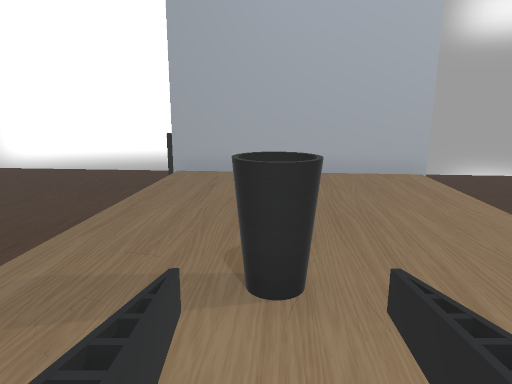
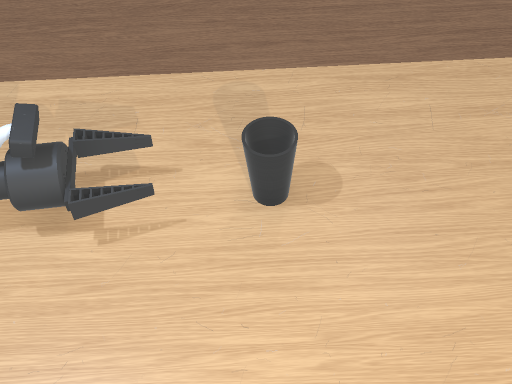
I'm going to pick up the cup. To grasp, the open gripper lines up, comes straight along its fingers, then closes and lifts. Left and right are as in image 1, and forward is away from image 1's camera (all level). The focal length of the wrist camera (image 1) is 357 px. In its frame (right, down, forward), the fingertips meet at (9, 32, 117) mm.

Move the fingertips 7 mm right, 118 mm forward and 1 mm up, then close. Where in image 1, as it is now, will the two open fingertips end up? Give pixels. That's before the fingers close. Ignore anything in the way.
(228, 201) and (333, 201)

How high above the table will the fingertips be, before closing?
64 mm

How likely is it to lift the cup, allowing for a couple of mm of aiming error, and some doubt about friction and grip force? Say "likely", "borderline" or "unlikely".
borderline
